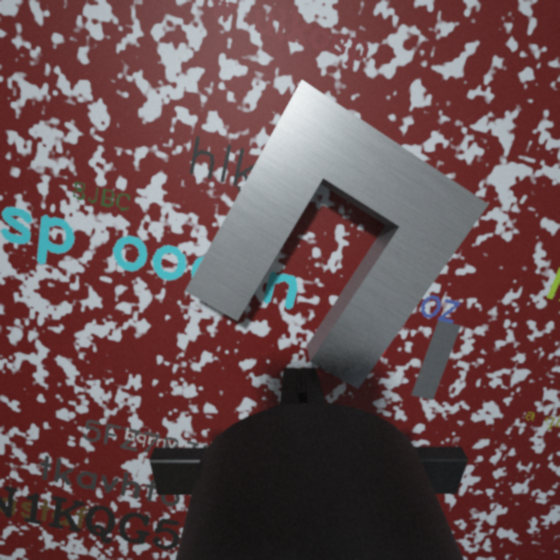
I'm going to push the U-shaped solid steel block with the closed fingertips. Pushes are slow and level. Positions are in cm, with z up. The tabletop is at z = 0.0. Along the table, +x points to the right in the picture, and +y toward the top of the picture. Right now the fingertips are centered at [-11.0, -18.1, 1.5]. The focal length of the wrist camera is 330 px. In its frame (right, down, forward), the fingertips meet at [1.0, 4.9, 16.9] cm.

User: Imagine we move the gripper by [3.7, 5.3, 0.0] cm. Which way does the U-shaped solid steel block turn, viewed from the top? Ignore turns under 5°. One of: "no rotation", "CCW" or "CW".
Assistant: CCW

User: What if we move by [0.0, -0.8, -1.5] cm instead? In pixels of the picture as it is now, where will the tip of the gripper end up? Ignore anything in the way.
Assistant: [297, 376]

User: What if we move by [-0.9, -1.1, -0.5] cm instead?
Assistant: [282, 390]
